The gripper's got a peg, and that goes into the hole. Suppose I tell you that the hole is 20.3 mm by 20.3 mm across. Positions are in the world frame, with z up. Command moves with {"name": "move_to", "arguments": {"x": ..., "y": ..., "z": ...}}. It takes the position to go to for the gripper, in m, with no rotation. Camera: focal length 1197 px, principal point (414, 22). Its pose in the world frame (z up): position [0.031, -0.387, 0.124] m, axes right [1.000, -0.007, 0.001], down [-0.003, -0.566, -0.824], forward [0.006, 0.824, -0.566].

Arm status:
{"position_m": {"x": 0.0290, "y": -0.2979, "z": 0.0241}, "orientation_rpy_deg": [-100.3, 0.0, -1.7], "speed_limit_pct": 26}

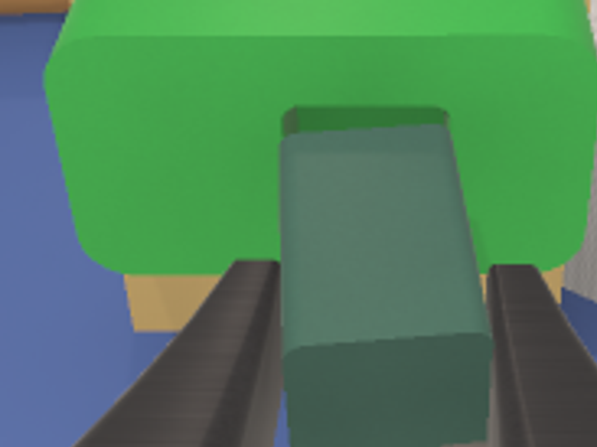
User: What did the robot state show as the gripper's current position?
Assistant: {"x": 0.0290, "y": -0.2979, "z": 0.0241}
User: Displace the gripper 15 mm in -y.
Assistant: {"name": "move_to", "arguments": {"x": 0.0290, "y": -0.3129, "z": 0.0241}}
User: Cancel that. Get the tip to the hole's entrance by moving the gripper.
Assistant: {"name": "move_to", "arguments": {"x": 0.0288, "y": -0.2896, "z": 0.0203}}
